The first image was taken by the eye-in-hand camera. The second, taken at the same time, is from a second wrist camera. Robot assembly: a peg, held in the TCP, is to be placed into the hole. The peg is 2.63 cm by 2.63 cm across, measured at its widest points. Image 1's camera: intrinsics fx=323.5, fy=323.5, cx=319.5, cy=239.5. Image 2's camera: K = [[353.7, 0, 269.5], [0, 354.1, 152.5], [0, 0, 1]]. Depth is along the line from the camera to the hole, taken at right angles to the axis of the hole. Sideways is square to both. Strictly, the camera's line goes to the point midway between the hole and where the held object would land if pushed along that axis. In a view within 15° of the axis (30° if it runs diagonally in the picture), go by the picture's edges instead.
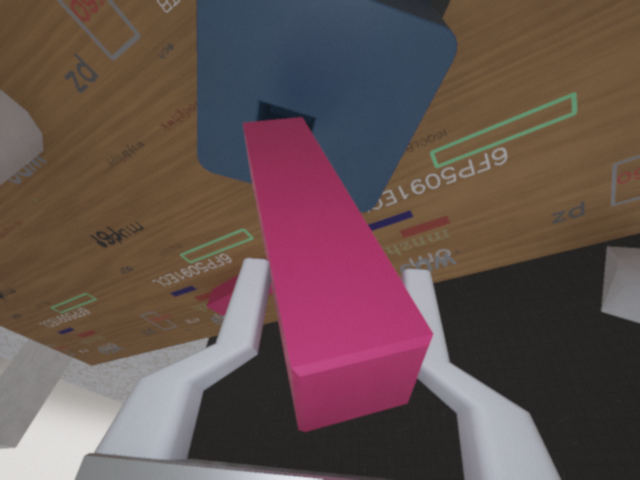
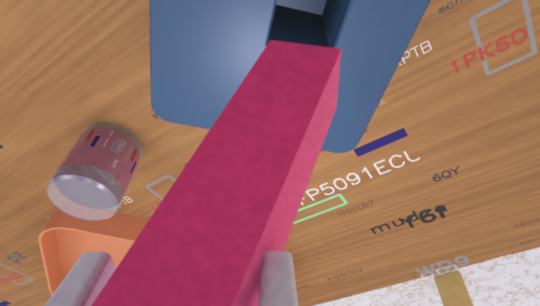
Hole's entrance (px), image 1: (282, 135)
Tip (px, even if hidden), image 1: (275, 147)
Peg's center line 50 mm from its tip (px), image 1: (295, 204)
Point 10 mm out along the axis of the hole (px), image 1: (279, 145)
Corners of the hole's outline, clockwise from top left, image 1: (259, 101), (315, 119), (302, 165), (252, 151)
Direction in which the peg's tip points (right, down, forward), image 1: [-0.25, -0.62, 0.74]
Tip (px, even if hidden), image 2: (305, 73)
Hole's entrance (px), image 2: (308, 19)
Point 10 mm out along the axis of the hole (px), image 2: (309, 28)
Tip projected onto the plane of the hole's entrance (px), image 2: (303, 41)
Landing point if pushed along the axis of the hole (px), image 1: (285, 119)
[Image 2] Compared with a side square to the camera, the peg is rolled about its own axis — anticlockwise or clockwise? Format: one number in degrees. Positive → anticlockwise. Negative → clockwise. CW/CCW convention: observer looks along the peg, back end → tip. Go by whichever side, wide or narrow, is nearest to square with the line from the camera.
22.2
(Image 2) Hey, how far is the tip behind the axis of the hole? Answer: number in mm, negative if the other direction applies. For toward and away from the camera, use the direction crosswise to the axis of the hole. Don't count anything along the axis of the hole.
9.4
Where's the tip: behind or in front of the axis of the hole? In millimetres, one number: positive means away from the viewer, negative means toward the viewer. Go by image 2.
9.4
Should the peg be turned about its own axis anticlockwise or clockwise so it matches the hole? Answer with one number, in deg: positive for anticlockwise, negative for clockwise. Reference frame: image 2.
-15.3
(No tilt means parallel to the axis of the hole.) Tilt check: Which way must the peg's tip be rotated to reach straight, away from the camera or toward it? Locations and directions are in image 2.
The tip must be rotated 4.1° away from the camera.
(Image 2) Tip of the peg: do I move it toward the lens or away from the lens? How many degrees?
Away from the lens, 4.1°
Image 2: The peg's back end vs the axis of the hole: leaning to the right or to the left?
Left
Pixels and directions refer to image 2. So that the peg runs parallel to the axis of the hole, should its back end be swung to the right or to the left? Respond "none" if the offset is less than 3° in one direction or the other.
Right
